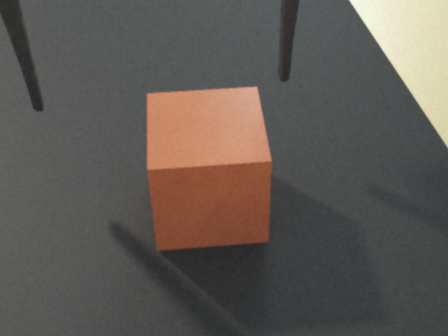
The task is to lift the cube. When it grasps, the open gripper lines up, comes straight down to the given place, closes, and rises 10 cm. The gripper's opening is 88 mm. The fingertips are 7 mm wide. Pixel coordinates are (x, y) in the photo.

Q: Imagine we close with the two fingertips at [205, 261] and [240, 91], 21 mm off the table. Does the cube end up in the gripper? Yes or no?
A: Yes
